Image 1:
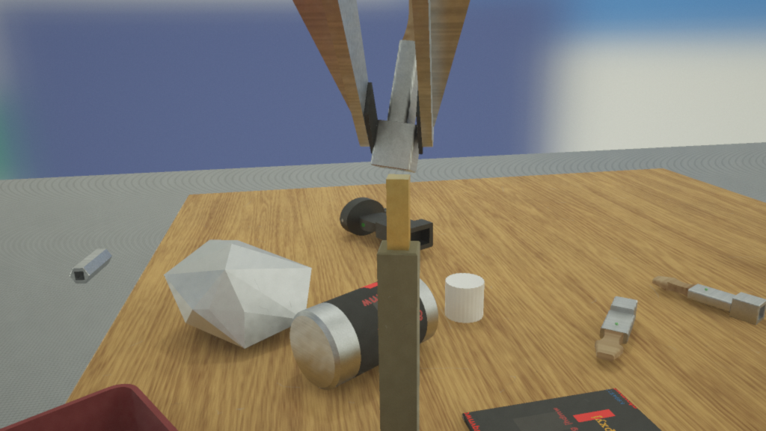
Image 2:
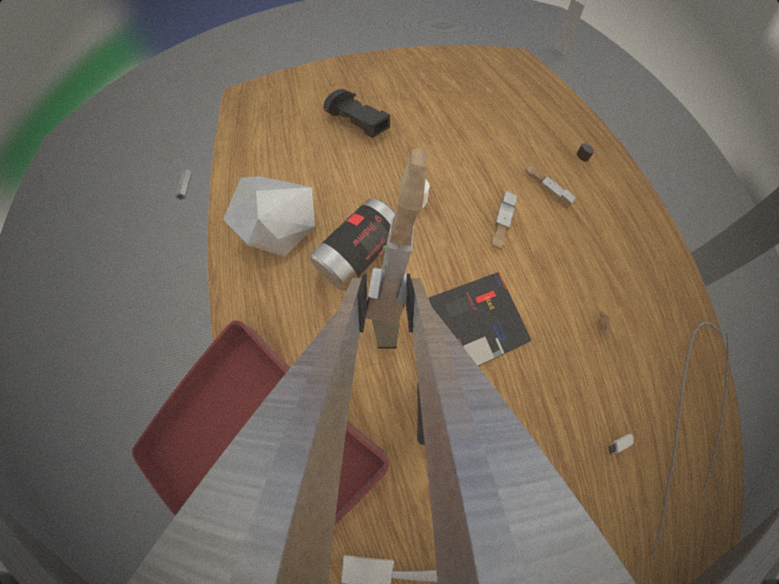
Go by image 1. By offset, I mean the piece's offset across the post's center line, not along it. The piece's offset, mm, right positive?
-1.6 mm
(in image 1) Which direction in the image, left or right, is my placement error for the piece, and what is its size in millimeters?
Left, 1.6 mm
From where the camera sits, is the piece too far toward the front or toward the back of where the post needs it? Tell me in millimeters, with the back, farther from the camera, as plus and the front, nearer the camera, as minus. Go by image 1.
-11.0 mm
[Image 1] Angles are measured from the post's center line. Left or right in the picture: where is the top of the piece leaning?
Right
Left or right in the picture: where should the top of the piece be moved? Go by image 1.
Left
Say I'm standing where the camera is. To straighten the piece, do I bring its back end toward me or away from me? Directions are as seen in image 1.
Toward
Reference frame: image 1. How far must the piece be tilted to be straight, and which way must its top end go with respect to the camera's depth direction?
14 degrees, top end toward the camera
